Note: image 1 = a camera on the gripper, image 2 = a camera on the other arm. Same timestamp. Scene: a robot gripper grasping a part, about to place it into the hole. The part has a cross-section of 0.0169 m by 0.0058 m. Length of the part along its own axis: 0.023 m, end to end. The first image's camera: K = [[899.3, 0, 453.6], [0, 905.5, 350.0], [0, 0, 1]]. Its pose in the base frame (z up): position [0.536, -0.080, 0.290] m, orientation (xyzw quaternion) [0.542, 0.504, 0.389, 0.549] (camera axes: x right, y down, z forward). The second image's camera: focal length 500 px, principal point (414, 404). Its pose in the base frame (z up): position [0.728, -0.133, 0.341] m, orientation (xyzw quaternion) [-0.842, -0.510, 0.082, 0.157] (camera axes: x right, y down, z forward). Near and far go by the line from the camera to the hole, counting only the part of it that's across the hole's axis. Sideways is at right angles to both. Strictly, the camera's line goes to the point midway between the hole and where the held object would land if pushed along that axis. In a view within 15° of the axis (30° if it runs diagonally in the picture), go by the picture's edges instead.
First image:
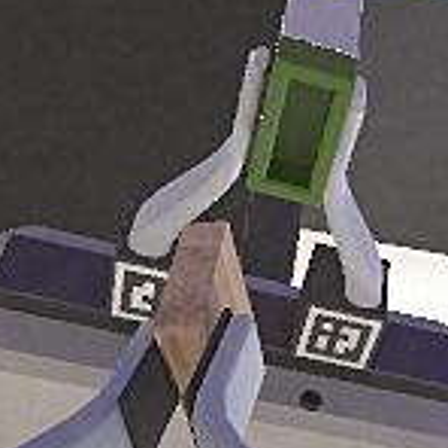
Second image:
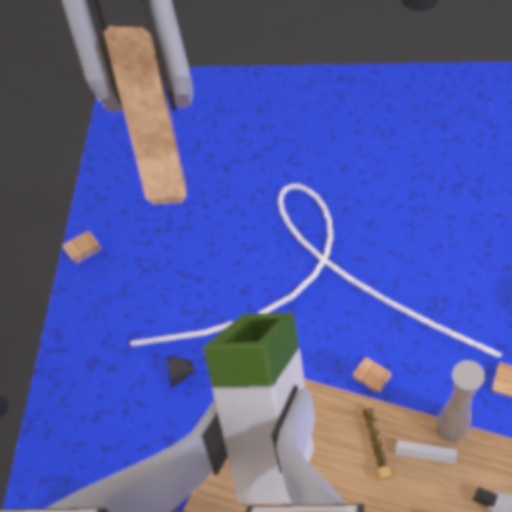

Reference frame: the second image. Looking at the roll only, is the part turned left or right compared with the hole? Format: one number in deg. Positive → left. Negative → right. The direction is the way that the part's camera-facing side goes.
-23

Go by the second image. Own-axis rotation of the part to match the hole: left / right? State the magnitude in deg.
23 degrees left
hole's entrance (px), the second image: (252, 327)
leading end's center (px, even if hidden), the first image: (221, 269)
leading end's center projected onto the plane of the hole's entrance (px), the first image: (243, 173)
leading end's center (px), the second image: (169, 201)
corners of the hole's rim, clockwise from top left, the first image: (289, 79), (335, 93), (307, 191), (265, 180)
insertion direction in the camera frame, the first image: [-0.05, -0.67, 0.74]
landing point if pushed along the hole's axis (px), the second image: (202, 342)
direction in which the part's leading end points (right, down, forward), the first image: [-0.05, -0.67, 0.74]

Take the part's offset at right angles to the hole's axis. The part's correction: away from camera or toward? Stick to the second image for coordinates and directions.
Away from the camera.
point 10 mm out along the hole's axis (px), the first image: (294, 171)
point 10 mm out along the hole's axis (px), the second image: (243, 280)

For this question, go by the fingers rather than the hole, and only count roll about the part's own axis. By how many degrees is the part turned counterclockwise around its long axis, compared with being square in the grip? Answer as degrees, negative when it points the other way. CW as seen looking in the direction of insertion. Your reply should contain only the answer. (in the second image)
0

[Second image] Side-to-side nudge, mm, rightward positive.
10 mm

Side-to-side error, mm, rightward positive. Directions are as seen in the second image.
-10 mm
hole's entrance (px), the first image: (299, 138)
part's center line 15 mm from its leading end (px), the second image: (146, 100)

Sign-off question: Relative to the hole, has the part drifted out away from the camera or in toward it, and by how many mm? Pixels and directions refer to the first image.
Out away from the camera, 9 mm
